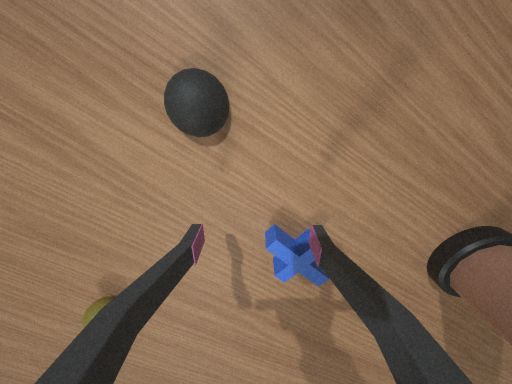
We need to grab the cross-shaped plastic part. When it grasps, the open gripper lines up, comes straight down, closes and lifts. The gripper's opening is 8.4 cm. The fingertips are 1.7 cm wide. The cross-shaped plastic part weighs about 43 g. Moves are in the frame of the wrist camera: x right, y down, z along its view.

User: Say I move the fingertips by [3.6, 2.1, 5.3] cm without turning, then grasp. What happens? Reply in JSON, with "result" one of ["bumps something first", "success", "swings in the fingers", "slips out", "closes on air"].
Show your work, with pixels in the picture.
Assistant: Open fingertips: [251, 242] and [330, 243]
Their height above the table: 1.0 cm
Way in: clear.
The fingers overlap it by 1.7 cm from their tips.
Width at the pads: 5.8 cm
Once gripped, the pads press on it head-on.
Weight: about 43 g
Center of mass: [296, 255], 1.5 cm horizontally from the middle of where it's gripped
The pads can hold that.
Answer: {"result": "success"}

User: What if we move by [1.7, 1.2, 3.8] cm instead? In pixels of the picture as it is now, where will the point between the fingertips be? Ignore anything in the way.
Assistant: [273, 237]

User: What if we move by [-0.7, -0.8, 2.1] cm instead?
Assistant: [248, 219]
